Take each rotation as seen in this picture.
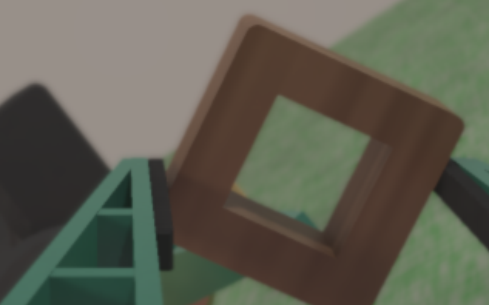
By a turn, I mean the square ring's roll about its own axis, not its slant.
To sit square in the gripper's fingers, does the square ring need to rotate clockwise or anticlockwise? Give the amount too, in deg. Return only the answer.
25° anticlockwise

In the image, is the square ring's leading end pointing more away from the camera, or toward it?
away
